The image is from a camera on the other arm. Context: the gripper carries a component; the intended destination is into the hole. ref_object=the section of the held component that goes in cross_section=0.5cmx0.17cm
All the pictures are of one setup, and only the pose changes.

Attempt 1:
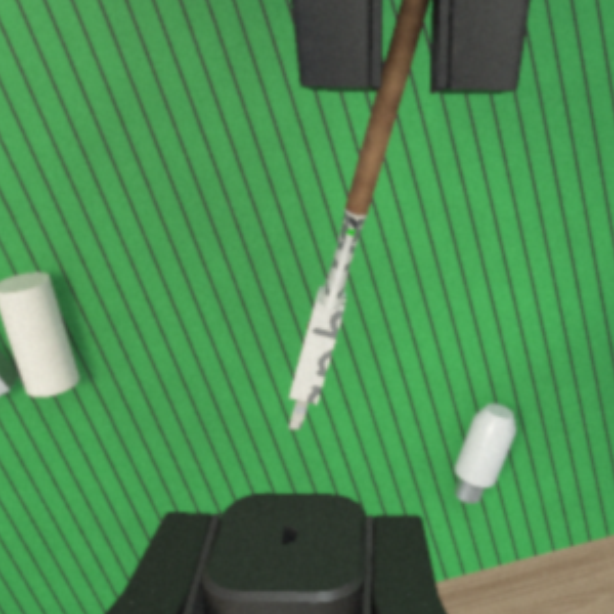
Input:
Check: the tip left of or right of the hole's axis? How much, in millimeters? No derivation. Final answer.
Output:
right, 1.5 mm
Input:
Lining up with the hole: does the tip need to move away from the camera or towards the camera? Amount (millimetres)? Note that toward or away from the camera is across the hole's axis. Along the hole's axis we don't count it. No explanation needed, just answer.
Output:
away, 5.0 mm
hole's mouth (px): x=289, y=535
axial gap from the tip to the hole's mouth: 23.0 mm

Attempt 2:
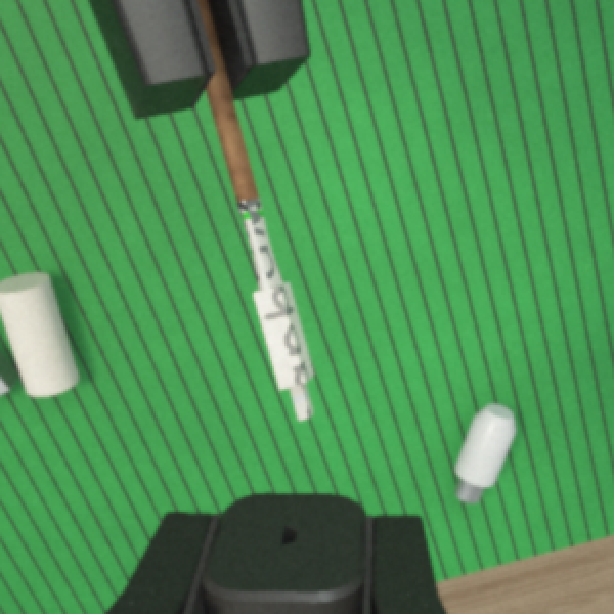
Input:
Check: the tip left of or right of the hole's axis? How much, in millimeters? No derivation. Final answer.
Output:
right, 3.2 mm
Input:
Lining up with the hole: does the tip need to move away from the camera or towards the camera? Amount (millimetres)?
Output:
away, 1.6 mm
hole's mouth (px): x=289, y=535
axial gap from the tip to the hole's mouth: 22.5 mm

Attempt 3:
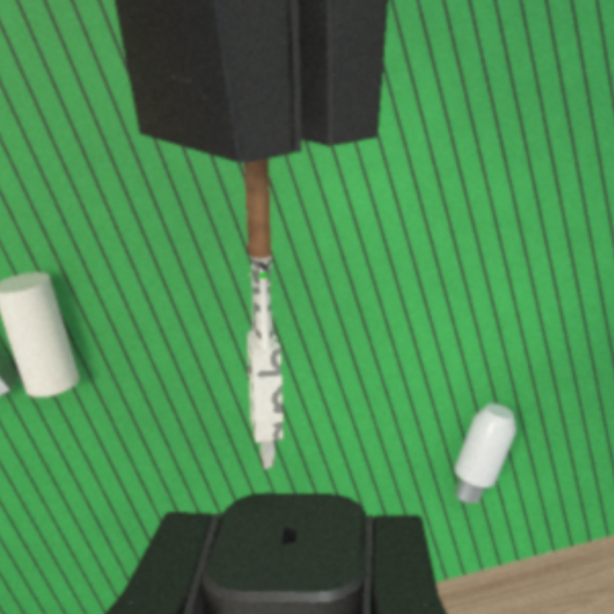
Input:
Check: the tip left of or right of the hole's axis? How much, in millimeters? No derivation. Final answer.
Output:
left, 3.1 mm
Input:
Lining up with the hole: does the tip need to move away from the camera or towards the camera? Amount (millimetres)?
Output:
away, 1.1 mm
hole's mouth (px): x=289, y=535
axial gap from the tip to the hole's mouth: 14.6 mm

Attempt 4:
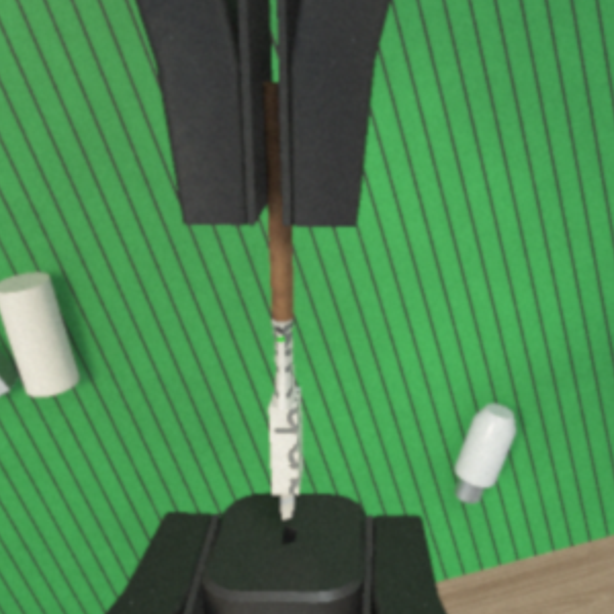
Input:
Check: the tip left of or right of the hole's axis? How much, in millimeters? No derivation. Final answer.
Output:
0.0 mm
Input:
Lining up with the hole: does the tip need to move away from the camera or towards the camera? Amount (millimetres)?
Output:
0.0 mm
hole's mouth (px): x=289, y=535
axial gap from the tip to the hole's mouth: 4.5 mm

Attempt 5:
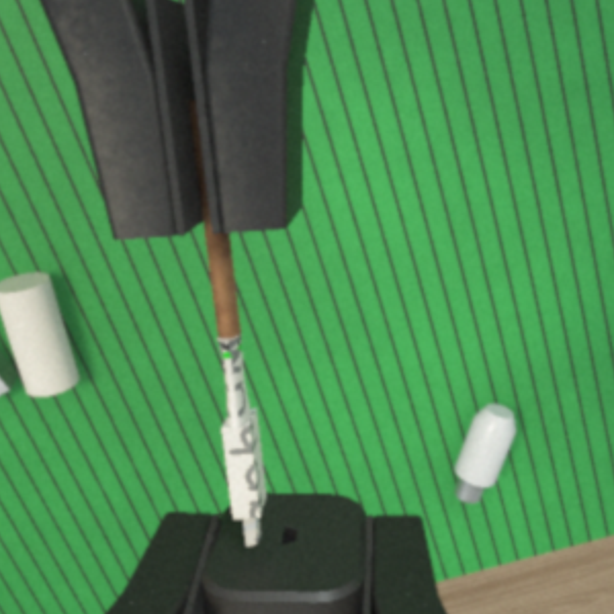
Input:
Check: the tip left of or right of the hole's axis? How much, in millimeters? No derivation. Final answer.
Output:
left, 5.7 mm
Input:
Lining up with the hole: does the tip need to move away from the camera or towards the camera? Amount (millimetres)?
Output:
away, 4.6 mm
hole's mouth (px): x=289, y=535
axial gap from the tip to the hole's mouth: 2.6 mm

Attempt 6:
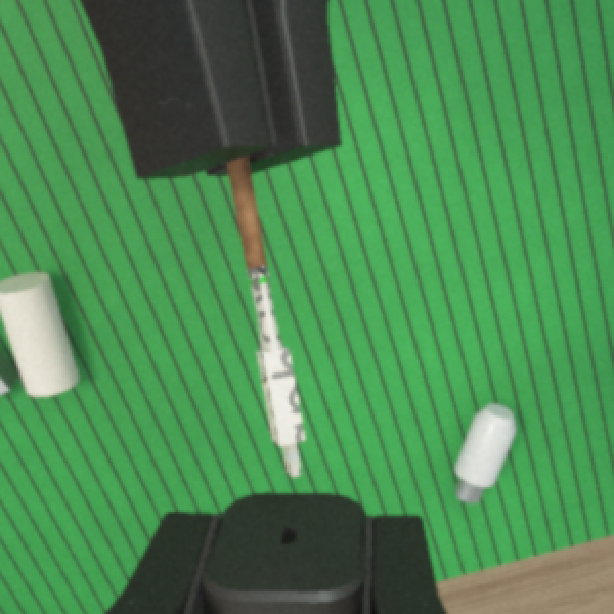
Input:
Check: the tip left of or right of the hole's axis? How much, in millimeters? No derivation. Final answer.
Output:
right, 1.1 mm
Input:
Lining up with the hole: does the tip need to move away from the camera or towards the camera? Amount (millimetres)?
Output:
towards, 1.6 mm
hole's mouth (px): x=289, y=535
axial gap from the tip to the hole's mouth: 10.7 mm

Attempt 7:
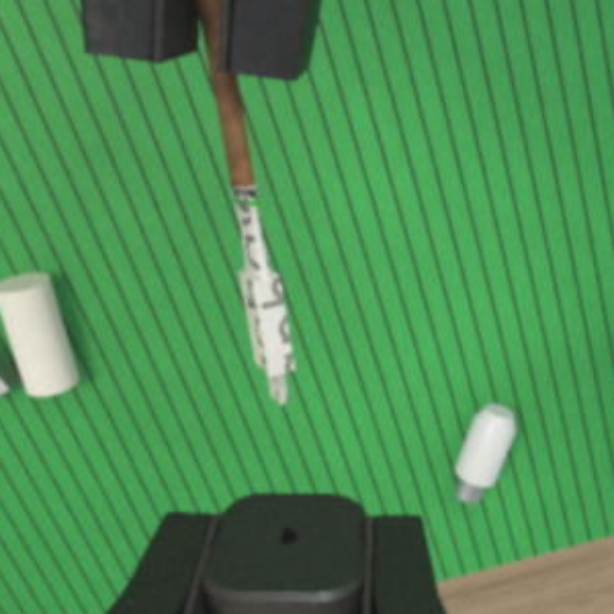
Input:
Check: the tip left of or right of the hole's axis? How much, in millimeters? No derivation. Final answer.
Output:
left, 0.8 mm
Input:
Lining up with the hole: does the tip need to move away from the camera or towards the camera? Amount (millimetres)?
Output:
towards, 1.4 mm
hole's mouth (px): x=289, y=535
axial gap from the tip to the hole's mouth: 24.2 mm

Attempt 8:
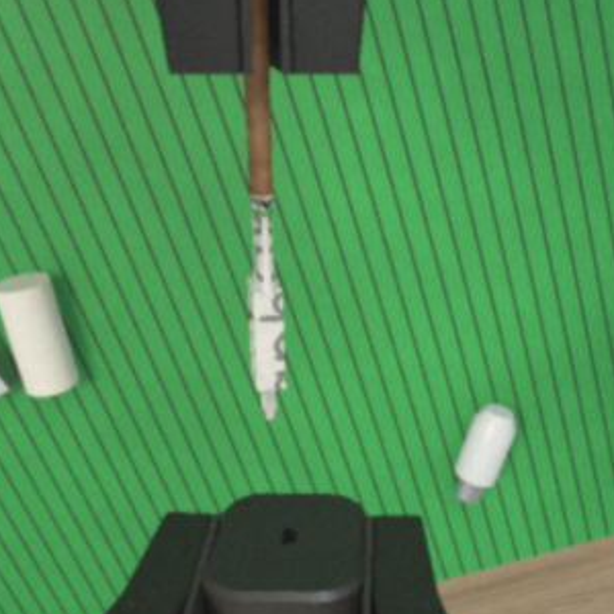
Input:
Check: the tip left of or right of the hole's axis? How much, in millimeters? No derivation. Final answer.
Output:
left, 2.5 mm
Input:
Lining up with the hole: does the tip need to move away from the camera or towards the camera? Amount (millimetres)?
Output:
away, 2.6 mm
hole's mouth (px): x=289, y=535
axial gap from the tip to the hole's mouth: 23.6 mm
